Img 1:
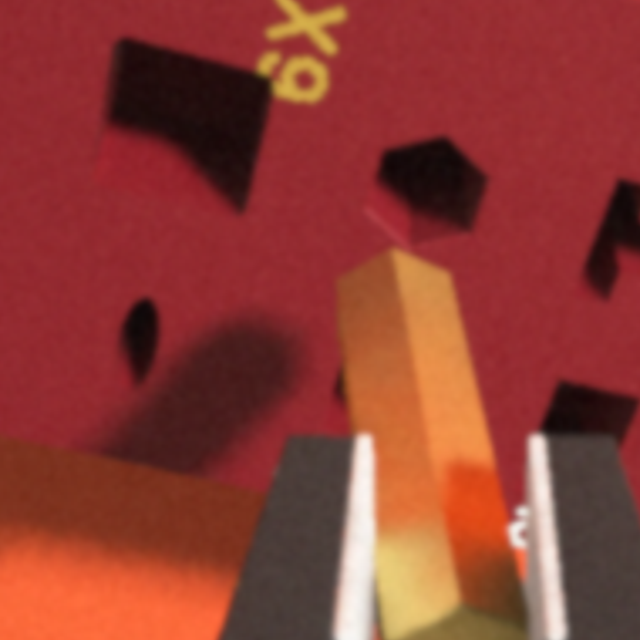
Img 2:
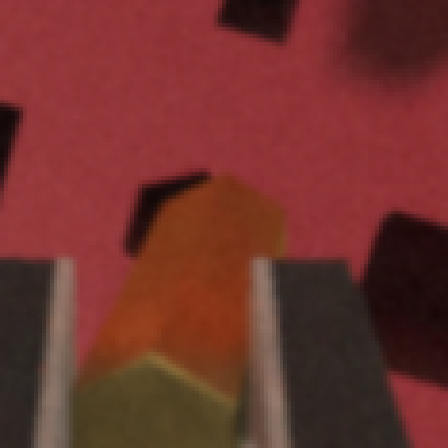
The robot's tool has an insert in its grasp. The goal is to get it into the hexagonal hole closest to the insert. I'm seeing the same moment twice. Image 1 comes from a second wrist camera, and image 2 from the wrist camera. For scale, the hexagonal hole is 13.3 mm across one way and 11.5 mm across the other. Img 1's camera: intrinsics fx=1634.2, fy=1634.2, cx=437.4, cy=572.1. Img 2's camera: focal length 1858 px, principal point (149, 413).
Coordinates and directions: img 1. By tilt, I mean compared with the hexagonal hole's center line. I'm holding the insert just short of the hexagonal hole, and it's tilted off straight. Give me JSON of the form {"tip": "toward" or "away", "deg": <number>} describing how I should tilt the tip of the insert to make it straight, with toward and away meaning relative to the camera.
{"tip": "away", "deg": 2}
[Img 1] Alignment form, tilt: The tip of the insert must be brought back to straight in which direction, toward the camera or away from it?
The tip must be brought back 2° away from the camera.
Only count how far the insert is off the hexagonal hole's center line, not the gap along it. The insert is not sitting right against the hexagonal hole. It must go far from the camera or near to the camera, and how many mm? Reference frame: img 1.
Near to the camera, by 4.0 mm.
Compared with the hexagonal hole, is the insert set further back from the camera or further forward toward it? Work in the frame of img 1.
Further back
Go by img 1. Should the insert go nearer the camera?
Yes
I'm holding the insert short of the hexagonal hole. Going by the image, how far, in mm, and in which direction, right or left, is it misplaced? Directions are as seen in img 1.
3.8 mm, left
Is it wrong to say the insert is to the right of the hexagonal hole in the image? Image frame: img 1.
Yes
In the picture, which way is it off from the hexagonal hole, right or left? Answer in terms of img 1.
left
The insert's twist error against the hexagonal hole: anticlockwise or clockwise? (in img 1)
The twist error is anticlockwise.
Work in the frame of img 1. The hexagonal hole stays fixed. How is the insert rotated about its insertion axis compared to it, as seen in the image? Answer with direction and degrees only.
counterclockwise 16 degrees
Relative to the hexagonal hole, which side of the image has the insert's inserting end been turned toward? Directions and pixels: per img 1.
Left
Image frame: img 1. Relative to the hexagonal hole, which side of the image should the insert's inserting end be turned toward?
Right
